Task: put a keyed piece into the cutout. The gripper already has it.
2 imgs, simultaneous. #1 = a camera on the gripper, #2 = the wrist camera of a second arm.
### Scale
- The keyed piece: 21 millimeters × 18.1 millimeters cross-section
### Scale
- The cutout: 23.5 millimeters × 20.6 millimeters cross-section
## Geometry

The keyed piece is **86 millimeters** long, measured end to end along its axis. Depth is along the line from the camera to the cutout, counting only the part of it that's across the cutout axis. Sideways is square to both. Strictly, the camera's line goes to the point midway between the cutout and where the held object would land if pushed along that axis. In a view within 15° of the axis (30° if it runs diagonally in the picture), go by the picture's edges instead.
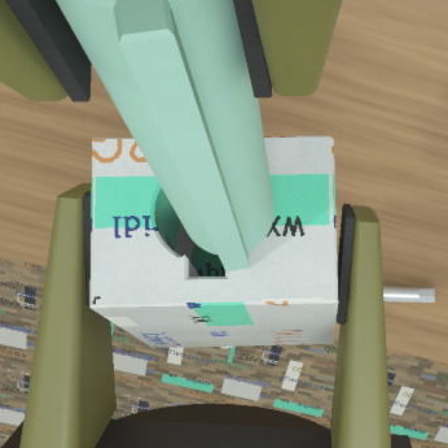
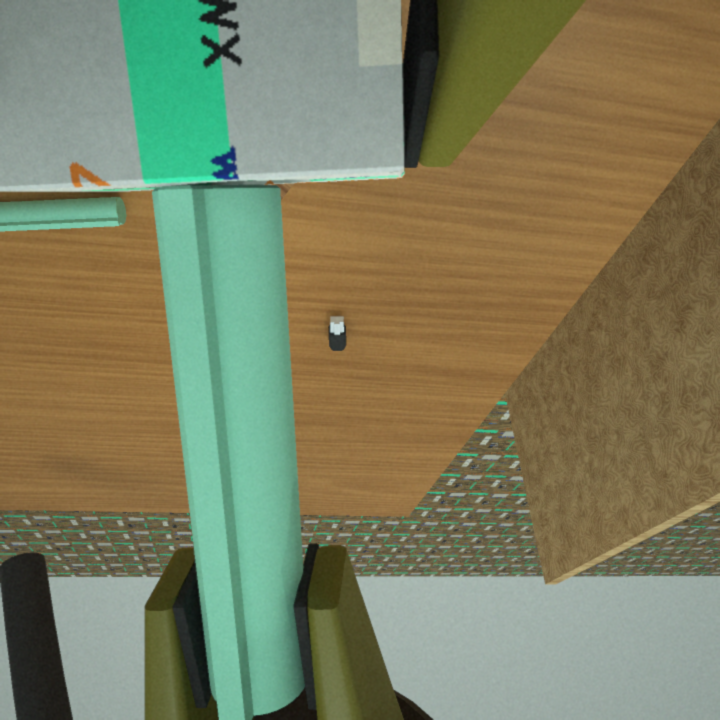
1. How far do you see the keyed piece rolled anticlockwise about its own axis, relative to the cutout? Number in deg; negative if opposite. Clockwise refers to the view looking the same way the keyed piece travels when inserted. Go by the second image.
9
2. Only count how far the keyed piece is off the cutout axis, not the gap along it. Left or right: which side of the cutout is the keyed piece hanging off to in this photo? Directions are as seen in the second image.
left
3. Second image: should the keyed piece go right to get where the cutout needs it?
yes
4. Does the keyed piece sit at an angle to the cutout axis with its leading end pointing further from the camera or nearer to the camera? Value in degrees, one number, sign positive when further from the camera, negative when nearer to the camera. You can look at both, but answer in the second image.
0
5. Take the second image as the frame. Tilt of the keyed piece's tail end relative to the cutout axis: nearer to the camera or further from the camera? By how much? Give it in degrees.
0°
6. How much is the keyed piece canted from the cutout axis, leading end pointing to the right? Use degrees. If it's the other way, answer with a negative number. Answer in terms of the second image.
1
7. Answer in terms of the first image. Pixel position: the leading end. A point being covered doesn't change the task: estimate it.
(228,212)
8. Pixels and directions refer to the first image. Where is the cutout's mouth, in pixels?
(206,210)
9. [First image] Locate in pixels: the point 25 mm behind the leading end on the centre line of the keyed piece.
(212,166)
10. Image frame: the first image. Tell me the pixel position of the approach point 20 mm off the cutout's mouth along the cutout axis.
(189,173)
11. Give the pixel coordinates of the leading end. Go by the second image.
(217,187)
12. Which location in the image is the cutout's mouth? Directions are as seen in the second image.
(247,183)
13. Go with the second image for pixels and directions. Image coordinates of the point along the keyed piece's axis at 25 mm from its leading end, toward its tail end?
(232,354)
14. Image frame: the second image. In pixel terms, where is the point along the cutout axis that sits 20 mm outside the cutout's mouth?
(259,319)
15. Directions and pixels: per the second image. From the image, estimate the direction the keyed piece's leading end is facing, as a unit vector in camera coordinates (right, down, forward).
[-0.03, -0.96, -0.27]
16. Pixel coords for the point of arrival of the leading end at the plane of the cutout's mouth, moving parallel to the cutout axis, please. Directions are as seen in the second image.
(216,184)
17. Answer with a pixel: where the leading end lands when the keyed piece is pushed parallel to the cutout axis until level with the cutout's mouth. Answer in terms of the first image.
(228,212)
